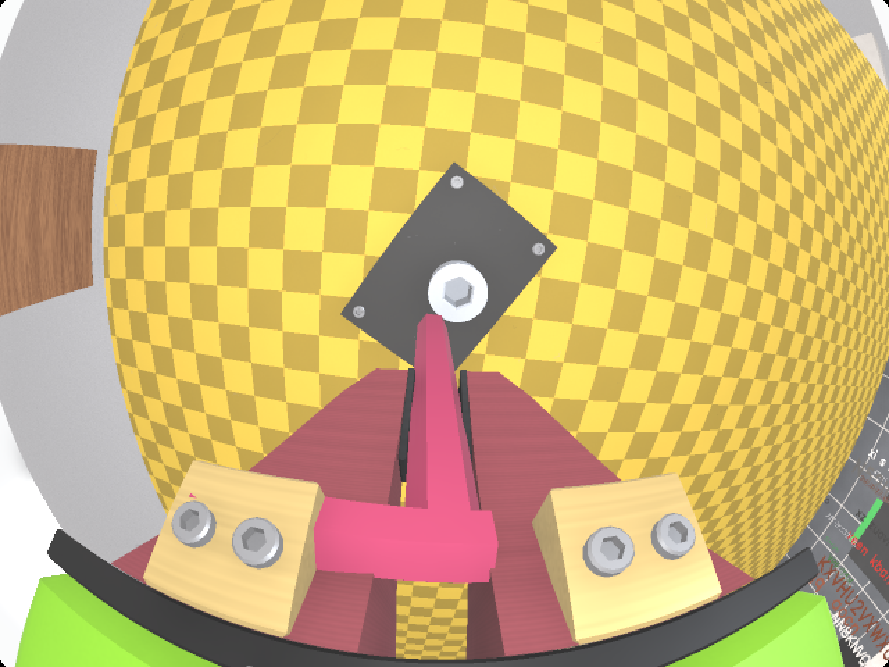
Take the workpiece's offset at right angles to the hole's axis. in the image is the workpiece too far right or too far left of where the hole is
too far left

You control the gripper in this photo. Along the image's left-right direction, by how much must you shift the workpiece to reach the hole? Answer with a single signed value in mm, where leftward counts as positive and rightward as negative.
-8.5 mm

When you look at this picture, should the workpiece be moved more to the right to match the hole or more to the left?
right

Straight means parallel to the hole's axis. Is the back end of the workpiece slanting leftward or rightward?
It slants rightward.

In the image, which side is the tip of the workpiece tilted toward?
Left

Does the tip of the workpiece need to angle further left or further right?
Further right

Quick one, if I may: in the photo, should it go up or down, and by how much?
Up, 10.5 mm

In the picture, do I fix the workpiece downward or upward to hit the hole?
Fix it upward in the picture.

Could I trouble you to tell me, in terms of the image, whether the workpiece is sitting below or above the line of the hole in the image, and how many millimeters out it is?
Below, 10.5 mm

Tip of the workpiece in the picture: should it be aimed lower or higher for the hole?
lower
